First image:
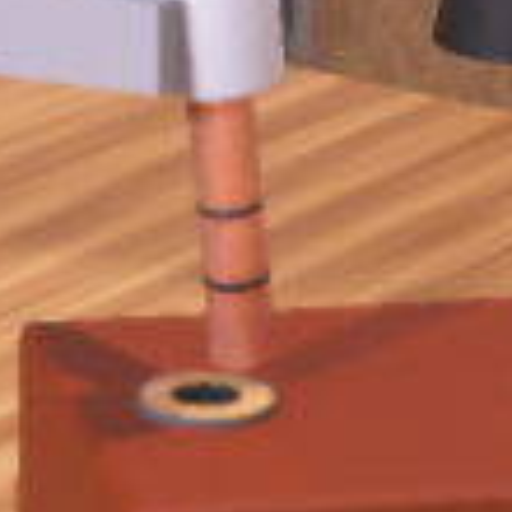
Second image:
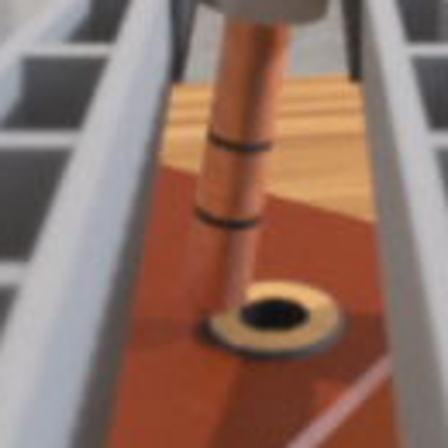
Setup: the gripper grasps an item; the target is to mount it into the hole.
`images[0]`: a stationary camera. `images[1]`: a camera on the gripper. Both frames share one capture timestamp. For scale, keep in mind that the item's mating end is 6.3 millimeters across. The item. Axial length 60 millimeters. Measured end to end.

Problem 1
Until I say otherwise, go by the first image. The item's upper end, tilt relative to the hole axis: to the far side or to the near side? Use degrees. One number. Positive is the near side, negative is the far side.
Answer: 6.2
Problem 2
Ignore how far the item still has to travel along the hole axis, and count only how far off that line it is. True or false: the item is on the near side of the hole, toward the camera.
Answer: False
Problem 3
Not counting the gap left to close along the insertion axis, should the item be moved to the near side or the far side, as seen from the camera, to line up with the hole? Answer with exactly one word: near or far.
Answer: near
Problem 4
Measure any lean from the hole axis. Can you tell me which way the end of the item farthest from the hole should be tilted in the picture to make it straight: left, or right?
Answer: Right
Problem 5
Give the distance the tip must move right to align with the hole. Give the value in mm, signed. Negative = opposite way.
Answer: -3.5
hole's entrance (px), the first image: (206, 395)
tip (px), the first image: (244, 364)
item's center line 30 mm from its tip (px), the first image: (217, 73)
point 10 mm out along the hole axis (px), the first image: (209, 295)
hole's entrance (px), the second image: (274, 314)
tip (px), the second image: (213, 303)
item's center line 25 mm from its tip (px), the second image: (253, 53)
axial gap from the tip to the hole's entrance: 1.6 mm
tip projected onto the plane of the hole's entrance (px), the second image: (213, 318)
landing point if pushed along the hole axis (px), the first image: (244, 379)
